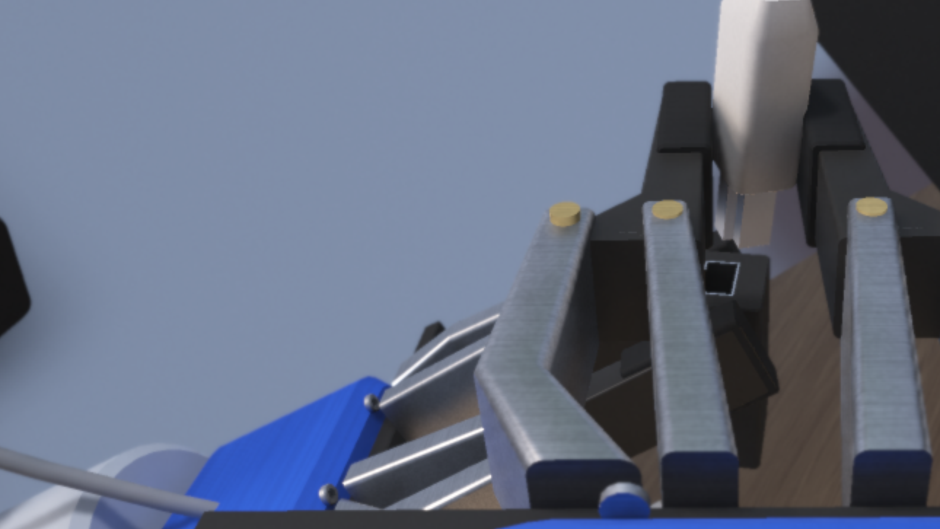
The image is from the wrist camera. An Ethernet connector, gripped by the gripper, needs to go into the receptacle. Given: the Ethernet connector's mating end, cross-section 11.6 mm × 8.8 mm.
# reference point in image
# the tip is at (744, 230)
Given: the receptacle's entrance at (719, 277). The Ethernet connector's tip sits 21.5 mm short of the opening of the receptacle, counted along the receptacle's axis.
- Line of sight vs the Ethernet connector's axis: 53.9°
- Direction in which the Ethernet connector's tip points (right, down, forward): [-0.07, 0.84, 0.54]
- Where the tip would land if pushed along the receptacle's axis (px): (743, 315)
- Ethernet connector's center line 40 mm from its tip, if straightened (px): (744, 46)
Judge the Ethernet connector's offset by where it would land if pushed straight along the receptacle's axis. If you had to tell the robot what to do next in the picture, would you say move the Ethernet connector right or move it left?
I'd say move it left.
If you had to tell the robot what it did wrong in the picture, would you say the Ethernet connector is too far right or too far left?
I'd say it's too far right.
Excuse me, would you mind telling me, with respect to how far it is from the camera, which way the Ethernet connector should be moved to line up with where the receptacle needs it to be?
Farther from the camera
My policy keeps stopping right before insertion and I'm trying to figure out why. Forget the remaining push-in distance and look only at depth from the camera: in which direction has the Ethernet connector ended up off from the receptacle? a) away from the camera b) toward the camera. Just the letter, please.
b
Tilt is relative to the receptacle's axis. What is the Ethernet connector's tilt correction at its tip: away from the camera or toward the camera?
The tip needs 4.3° toward the camera.
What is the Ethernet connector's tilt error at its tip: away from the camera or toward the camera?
The tip is off by 4.3° away from the camera.
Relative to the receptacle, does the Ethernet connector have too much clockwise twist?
No.
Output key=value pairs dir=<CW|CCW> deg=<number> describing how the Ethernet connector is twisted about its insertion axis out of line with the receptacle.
dir=CCW deg=26.9
